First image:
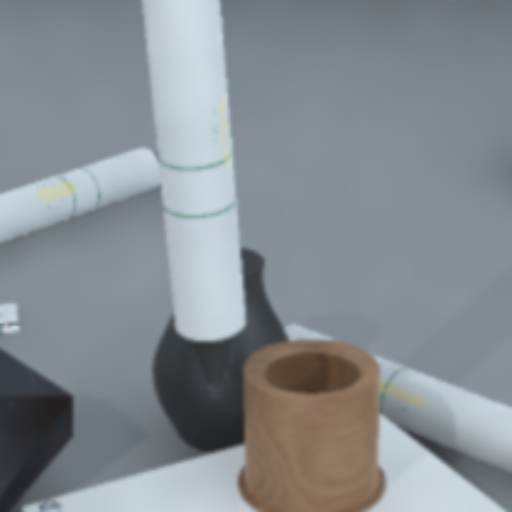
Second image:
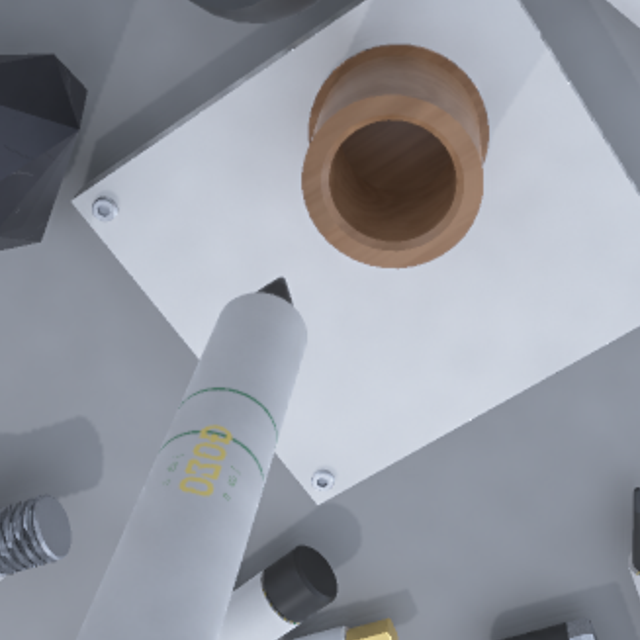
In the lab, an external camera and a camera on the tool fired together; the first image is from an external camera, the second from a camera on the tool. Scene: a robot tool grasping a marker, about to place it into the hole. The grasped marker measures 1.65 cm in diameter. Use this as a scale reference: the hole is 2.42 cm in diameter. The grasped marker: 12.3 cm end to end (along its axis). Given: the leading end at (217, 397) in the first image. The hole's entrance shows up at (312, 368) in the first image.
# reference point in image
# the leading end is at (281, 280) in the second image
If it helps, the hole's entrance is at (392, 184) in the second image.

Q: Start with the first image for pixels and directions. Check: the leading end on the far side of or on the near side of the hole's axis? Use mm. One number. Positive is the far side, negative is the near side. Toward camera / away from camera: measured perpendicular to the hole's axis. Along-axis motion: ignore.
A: -17.3
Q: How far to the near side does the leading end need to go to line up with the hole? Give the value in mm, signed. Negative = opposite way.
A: -17.3
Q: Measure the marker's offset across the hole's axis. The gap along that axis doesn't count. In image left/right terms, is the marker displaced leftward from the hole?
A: Yes
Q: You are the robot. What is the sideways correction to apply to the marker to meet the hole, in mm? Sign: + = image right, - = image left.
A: +23.3 mm
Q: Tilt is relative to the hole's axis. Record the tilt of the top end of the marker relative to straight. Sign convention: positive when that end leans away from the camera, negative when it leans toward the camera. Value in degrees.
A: -4°
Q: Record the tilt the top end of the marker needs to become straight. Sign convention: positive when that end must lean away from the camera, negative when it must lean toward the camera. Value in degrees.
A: 4°
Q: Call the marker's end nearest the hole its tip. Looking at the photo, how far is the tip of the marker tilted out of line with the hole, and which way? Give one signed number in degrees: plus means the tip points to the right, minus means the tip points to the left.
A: 3°
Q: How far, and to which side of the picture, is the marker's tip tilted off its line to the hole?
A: 3° to the right
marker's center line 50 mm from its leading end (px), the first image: (200, 210)
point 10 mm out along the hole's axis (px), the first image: (312, 333)
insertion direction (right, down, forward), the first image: [-0.01, 0.93, 0.37]
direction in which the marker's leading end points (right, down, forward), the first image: [0.05, 0.90, 0.44]
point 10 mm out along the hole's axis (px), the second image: (390, 202)
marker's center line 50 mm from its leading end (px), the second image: (228, 424)
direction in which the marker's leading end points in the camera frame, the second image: [0.09, -0.48, 0.87]
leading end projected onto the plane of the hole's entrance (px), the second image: (282, 278)
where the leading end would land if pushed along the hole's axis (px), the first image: (217, 402)
